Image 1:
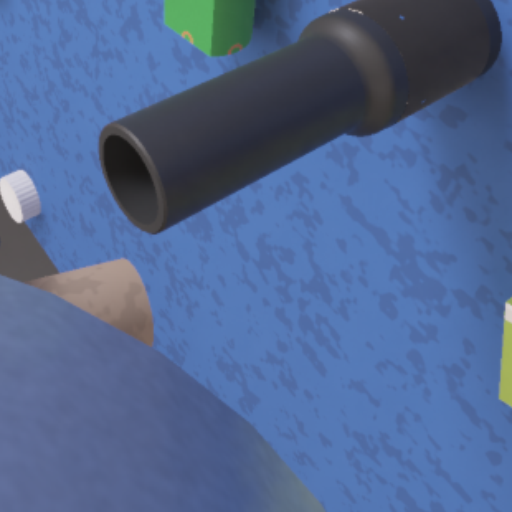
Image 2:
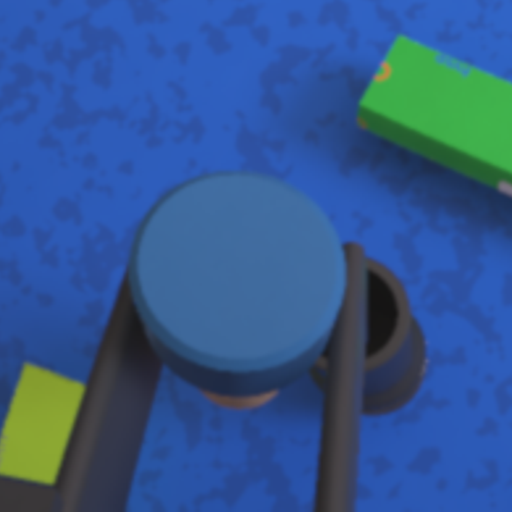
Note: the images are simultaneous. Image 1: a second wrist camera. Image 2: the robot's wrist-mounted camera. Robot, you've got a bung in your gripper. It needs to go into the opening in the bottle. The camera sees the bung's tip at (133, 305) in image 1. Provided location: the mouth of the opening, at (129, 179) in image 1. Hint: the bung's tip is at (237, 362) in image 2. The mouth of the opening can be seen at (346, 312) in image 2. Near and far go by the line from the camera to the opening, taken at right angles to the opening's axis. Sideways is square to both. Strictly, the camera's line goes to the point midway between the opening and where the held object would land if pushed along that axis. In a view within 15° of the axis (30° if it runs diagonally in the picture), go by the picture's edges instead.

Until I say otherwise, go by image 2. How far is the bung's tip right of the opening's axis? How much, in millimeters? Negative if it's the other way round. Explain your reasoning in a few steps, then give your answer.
Tip at (237, 362), opening at (346, 312)
Gap along the axis ≈ 9.4 mm
Pushed straight in, it lands at (249, 368)
Its miss has a component of 95.0 px left
Scale that way ≈ 6.78 px/mm
Offset = 95.0 / 6.78 = 14.0 mm
Final answer: -14.0
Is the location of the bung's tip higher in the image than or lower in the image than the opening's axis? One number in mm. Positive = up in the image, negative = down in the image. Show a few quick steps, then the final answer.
Tip at (237, 362), opening at (346, 312)
Gap along the axis ≈ 9.4 mm
Pushed straight in, it lands at (249, 368)
Its miss has a component of 60.1 px down in the image
Scale that way ≈ 6.5 px/mm
Offset = 60.1 / 6.5 = 9.2 mm
Final answer: -9.2
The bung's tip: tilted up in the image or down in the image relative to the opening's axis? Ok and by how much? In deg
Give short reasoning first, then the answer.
Tip at (237, 362)
30 mm back along its center line: (237, 303)
If it were straight, that would be at (186, 331)
The difference has a component of 32.7 px up in the image
At about 8.92 px/mm, that's 32.7 / 8.92 = 3.7 mm
Its rear end leans asin(3.7 / 30) = 7° that way, so its tip points down in the image
Final answer: 7° down
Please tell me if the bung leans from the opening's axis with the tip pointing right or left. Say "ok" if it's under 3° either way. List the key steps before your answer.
Tip at (237, 362)
30 mm back along its center line: (237, 303)
If it were straight, that would be at (186, 331)
The difference has a component of 47.4 px right
At about 9.12 px/mm, that's 47.4 / 9.12 = 5.2 mm
Its rear end leans asin(5.2 / 30) = 10° that way, so its tip points left
Final answer: left
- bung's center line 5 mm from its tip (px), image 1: (101, 315)
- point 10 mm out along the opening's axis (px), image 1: (74, 206)
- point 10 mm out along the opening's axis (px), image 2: (341, 301)
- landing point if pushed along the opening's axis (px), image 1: (184, 275)
